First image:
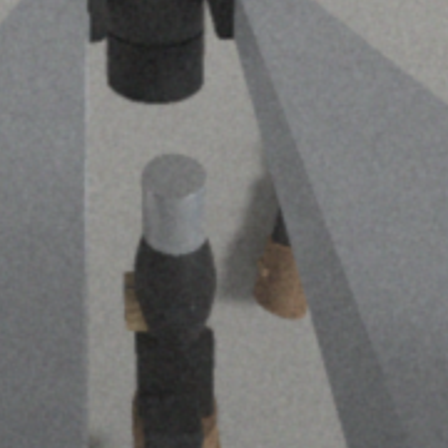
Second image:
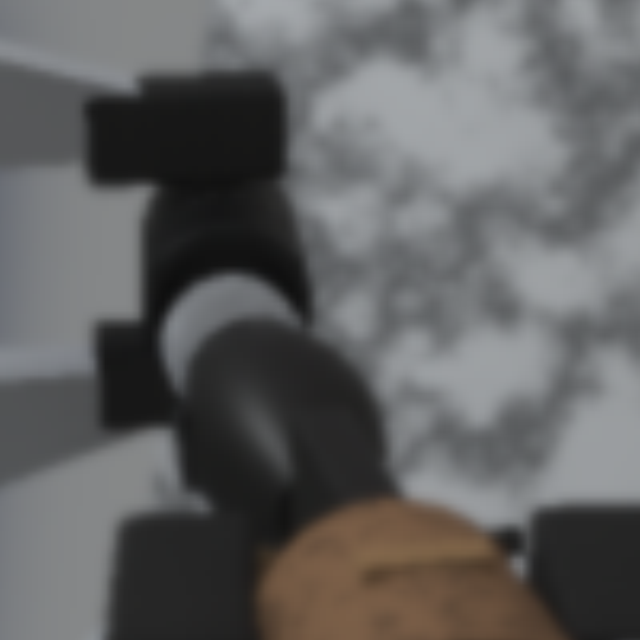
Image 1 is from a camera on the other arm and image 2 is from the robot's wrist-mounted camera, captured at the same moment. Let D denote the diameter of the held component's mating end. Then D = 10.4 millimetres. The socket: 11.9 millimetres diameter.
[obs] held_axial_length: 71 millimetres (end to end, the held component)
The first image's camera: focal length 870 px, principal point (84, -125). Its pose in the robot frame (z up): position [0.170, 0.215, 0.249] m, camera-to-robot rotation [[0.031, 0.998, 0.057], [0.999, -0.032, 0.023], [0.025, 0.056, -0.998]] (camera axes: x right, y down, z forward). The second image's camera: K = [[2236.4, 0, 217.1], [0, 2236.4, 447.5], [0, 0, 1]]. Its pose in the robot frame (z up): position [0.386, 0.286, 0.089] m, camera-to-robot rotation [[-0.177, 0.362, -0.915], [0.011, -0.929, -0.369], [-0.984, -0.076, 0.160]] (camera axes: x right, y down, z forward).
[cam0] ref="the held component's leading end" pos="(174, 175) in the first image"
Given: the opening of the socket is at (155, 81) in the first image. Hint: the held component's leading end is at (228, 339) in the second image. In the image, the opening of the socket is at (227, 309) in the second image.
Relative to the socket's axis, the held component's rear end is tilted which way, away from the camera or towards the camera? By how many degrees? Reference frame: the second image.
0 degrees

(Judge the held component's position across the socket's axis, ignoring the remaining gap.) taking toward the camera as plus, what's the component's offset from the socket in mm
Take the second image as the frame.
+3 mm

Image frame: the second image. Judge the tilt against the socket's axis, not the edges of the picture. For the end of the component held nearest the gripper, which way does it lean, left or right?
right

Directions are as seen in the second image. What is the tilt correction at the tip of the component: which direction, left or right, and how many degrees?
Right, 8°
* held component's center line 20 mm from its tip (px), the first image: (174, 270)
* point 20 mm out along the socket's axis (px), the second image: (235, 391)
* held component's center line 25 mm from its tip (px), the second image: (290, 452)
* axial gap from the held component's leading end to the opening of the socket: 16 mm
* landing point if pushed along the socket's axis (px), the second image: (222, 276)
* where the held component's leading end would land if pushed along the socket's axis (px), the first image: (174, 81)

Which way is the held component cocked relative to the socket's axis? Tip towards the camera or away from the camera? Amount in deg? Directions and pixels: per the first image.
8 degrees towards

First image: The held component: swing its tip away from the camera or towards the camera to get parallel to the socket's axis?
away
